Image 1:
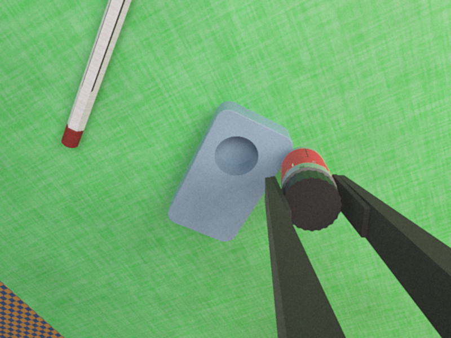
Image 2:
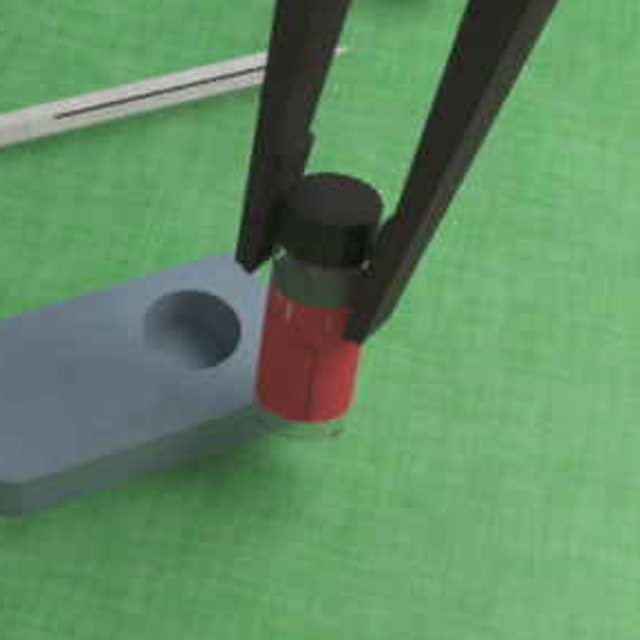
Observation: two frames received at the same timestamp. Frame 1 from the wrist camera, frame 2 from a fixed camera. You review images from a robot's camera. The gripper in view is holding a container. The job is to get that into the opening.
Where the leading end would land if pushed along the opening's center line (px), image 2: (298, 423)

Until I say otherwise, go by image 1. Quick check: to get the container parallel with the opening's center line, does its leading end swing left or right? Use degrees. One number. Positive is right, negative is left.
-5

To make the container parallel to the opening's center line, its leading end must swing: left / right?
Left
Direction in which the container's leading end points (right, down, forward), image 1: [0.16, -0.25, 0.95]
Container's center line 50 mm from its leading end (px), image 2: (325, 252)
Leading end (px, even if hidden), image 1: (302, 165)

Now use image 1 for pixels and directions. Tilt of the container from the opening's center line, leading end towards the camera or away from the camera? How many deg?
Away, 16°
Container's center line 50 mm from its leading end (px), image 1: (308, 193)
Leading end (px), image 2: (299, 416)
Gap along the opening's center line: 3.0 mm

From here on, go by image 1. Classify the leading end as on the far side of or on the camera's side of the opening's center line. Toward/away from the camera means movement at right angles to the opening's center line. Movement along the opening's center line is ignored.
Far side

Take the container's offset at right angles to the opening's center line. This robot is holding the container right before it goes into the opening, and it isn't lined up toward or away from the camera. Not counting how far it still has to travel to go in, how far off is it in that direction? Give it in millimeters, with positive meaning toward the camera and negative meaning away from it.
-13.6 mm
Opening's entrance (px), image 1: (236, 156)
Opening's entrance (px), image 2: (191, 329)
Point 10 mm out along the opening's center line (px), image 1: (236, 164)
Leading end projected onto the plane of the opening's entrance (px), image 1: (301, 163)
